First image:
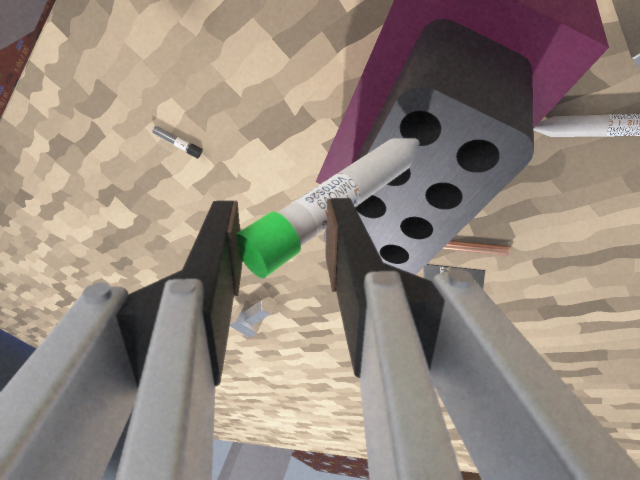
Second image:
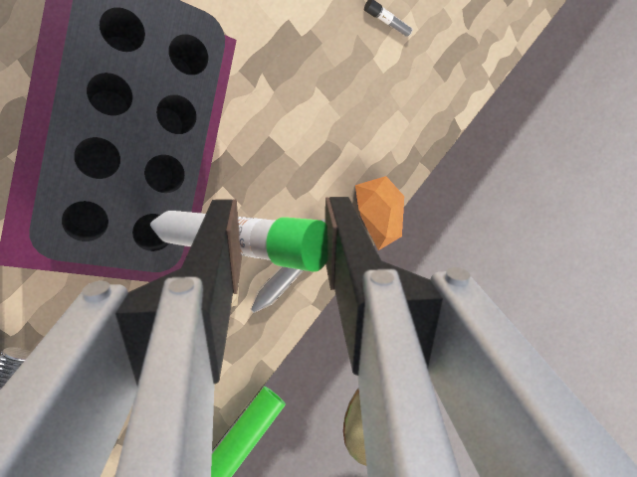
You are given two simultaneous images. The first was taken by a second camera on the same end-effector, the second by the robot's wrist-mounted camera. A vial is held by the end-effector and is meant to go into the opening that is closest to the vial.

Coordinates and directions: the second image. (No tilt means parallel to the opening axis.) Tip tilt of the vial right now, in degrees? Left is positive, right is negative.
+27°
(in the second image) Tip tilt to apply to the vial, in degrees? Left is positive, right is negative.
-27°
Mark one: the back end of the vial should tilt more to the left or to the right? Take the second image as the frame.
left
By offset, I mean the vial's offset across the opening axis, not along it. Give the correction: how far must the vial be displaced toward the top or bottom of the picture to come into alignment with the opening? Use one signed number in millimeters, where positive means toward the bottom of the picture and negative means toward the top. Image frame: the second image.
+3.5 mm
